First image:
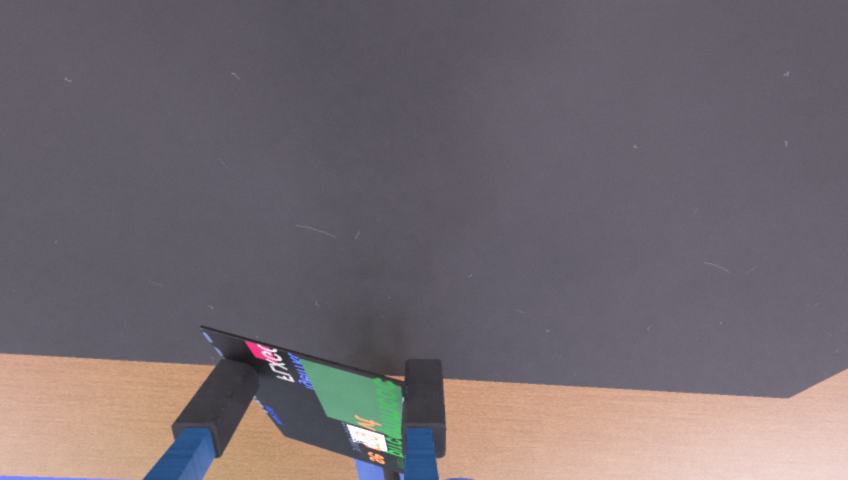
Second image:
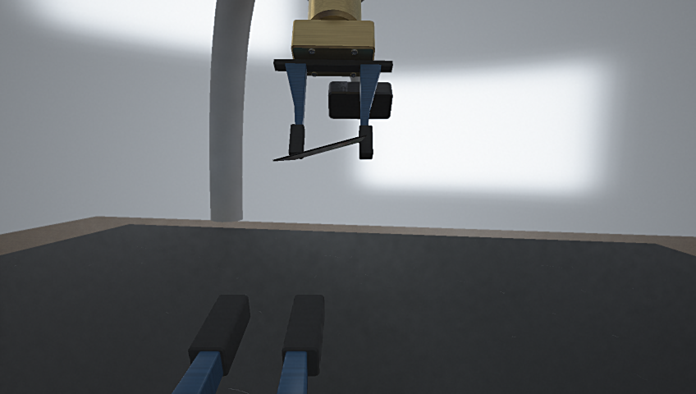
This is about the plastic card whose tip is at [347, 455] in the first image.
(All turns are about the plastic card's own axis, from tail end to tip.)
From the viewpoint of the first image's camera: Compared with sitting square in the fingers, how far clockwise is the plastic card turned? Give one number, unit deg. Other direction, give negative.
16
